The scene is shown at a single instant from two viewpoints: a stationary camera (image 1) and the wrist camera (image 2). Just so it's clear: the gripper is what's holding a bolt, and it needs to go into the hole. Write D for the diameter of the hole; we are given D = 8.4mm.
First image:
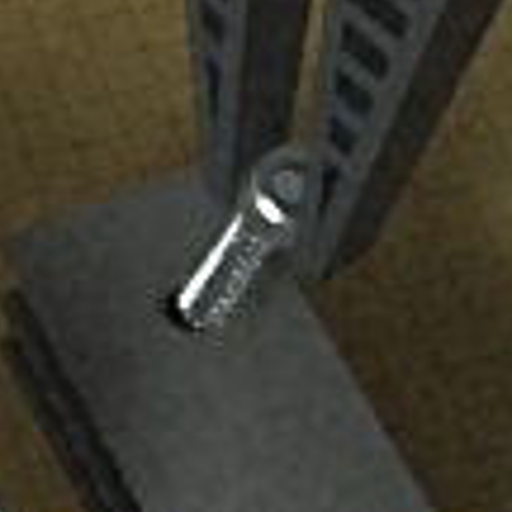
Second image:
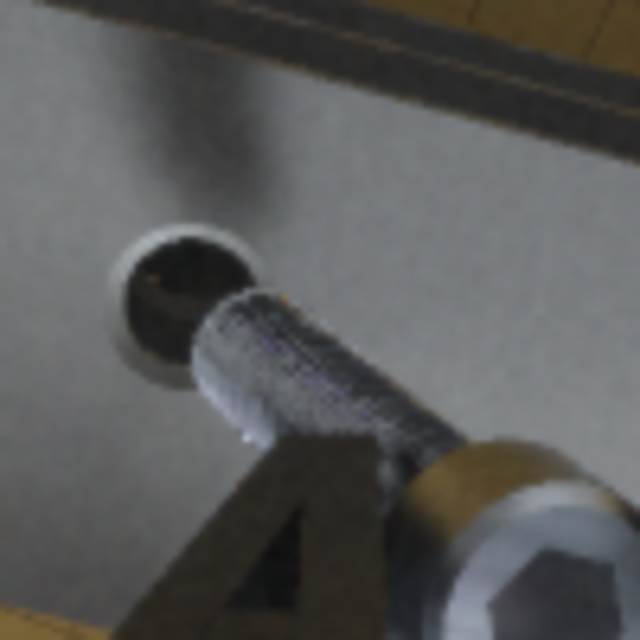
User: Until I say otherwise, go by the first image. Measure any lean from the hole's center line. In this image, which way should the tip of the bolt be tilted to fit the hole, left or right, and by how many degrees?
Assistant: Right, 14 degrees

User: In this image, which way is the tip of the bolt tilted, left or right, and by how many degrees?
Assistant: Left, 14 degrees

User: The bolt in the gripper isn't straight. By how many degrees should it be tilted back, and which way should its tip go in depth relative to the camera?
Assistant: 13°, tip toward the camera

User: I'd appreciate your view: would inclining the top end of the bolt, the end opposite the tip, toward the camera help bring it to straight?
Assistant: No

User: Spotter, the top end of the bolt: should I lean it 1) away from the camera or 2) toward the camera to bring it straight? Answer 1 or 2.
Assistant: 1

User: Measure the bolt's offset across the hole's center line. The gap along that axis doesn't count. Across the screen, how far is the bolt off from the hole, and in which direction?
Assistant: 2 mm to the right

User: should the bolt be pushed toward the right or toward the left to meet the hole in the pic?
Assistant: toward the left

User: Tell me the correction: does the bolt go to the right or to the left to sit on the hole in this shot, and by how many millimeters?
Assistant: To the left, 2 millimeters

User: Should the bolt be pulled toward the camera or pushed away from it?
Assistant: pushed

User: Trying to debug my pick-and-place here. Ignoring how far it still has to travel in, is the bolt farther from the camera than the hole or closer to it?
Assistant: Closer

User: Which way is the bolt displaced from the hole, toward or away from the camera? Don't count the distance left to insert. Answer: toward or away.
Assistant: toward
